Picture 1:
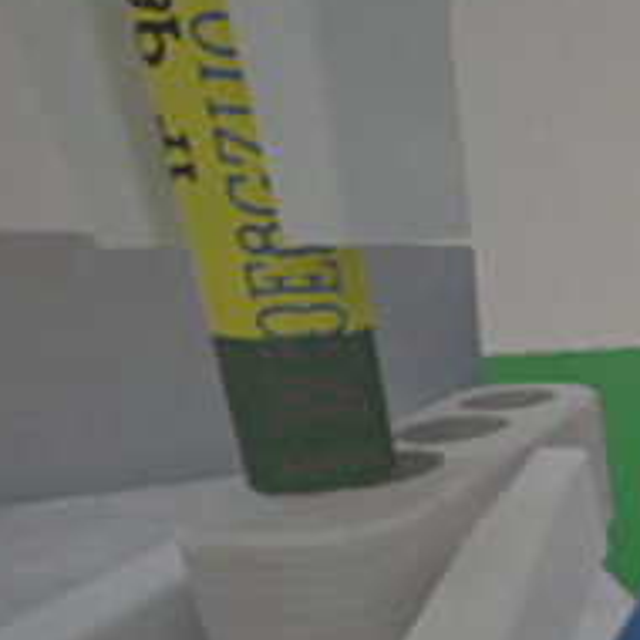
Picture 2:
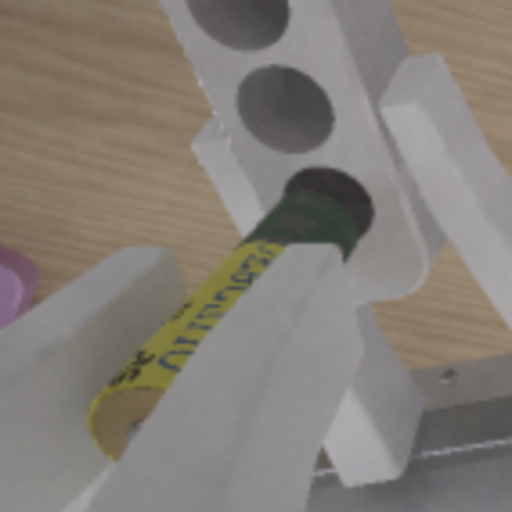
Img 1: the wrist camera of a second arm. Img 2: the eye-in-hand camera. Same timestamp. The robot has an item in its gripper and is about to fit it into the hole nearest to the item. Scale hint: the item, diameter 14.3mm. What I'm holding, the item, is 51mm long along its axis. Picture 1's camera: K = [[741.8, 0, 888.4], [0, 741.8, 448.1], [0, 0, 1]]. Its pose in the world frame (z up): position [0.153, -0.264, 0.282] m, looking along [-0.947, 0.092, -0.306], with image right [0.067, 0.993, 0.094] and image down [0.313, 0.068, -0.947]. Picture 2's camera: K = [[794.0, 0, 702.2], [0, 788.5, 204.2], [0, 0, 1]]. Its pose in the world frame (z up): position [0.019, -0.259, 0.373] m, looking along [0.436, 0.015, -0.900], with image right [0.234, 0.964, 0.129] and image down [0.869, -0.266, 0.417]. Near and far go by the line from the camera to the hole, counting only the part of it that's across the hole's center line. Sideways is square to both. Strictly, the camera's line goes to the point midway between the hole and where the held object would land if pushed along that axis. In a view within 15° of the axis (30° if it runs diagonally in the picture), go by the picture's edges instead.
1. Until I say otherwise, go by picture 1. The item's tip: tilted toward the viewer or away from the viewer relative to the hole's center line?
away
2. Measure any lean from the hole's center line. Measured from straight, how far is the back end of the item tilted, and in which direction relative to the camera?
2°, toward the camera
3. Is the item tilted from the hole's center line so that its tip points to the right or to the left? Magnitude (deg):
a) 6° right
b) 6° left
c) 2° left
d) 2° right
c
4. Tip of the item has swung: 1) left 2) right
1
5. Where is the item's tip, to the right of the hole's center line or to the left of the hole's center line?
left
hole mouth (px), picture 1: [376, 468]
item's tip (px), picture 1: [326, 475]
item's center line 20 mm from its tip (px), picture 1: [290, 305]
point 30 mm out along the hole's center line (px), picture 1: [317, 213]
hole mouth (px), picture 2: [328, 206]
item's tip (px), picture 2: [314, 228]
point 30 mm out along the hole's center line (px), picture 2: [241, 305]
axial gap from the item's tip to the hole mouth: 0.4 mm
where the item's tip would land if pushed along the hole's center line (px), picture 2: [315, 227]
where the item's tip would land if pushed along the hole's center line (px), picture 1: [327, 478]
